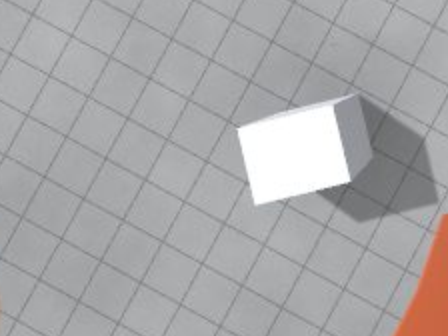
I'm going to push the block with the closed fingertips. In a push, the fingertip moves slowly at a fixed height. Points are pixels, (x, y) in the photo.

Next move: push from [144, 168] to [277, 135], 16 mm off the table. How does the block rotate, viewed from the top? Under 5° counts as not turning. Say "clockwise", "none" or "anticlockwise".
clockwise
